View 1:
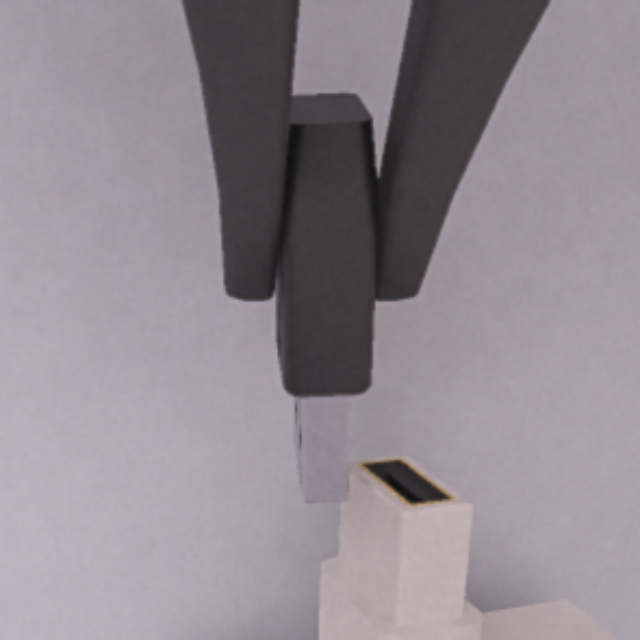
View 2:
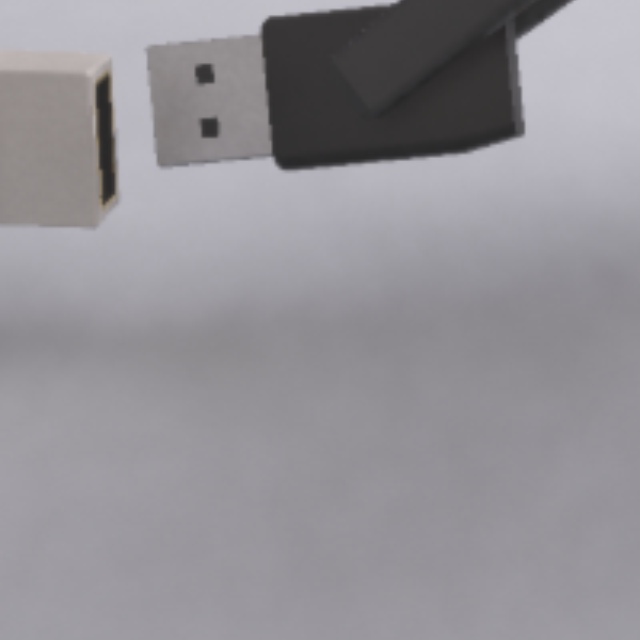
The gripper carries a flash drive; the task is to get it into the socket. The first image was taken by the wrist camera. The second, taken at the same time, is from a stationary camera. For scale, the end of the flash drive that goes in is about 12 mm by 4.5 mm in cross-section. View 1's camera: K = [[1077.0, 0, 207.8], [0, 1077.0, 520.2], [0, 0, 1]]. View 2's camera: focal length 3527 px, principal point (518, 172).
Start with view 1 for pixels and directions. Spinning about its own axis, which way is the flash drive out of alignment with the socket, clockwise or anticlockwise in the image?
It's out clockwise.
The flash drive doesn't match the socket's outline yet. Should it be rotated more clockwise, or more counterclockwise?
It should be rotated more counterclockwise.
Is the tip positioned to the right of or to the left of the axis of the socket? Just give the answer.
left
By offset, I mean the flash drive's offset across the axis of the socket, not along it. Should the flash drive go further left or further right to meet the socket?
right
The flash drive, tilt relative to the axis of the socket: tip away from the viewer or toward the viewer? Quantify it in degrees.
away, 8°
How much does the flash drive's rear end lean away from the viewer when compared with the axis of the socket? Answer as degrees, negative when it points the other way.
-8
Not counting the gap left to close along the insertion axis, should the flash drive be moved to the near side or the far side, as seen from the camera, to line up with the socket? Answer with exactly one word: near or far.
far
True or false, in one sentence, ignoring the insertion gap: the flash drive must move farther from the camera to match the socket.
True, it must move farther from the camera.
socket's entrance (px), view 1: (405, 481)
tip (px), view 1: (320, 474)
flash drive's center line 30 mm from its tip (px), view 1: (323, 177)
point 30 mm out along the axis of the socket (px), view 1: (425, 189)
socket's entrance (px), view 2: (105, 140)
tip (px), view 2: (156, 107)
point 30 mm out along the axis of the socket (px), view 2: (410, 150)
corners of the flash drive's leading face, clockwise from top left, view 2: (145, 45), (156, 47), (167, 167), (156, 167)
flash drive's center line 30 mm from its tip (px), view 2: (454, 76)
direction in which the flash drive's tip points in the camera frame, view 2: [-0.99, 0.10, 0.14]
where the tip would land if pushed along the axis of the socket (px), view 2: (134, 106)
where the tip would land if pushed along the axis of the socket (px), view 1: (319, 494)
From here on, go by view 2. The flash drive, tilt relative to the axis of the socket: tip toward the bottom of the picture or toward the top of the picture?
down
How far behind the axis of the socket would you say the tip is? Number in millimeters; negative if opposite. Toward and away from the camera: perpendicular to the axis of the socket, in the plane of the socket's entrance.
9.5
